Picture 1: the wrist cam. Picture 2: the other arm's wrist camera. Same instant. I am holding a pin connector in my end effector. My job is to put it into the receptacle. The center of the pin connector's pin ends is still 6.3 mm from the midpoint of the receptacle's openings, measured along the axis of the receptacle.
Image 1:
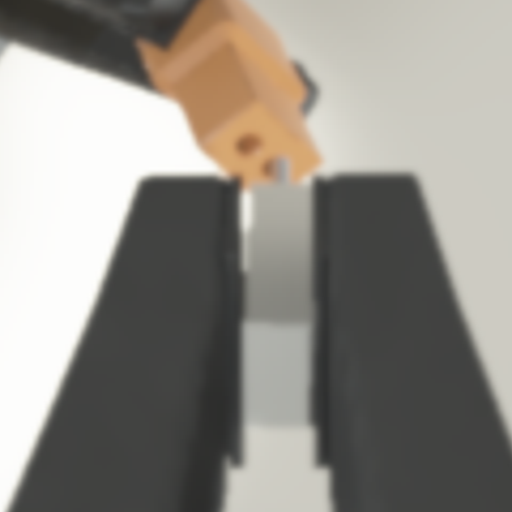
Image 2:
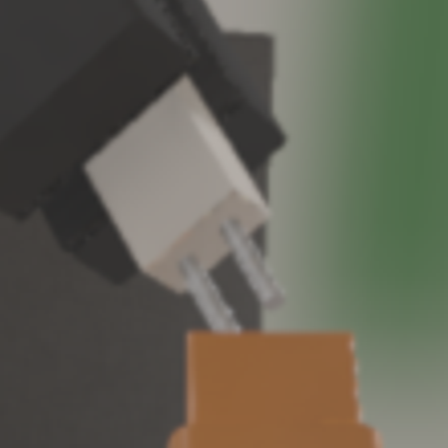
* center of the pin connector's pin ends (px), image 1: (280, 185)
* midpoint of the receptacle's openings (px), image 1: (261, 157)
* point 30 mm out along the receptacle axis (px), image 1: (349, 356)
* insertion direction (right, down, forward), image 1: [-0.30, -0.71, 0.64]
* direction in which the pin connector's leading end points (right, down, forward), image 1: [0.00, -0.53, 0.85]
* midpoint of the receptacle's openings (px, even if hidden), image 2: (268, 365)
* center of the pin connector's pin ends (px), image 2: (253, 321)
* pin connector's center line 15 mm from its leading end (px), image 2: (184, 203)
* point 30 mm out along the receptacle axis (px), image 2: (256, 133)
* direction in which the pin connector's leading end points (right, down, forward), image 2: [0.40, 0.77, -0.49]
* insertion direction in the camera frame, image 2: [0.02, 0.79, -0.62]
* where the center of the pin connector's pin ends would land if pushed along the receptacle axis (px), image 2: (255, 373)
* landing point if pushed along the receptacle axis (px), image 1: (263, 147)
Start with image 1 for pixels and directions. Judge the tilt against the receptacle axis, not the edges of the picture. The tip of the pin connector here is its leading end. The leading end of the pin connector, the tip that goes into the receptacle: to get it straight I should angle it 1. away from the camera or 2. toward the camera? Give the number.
2
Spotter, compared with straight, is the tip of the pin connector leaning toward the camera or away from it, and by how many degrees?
Away from the camera, 20°
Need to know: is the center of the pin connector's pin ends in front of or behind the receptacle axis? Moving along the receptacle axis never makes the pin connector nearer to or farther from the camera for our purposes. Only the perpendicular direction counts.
in front
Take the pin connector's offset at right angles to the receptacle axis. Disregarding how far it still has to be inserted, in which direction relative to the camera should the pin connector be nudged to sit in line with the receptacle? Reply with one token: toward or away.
away
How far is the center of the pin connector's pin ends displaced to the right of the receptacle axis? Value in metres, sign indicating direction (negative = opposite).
0.0006
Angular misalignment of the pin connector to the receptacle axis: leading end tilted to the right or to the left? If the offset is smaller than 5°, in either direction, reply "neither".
right
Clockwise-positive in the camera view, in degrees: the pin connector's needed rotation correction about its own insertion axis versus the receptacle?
-39°
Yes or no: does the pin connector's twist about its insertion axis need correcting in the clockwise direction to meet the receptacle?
No
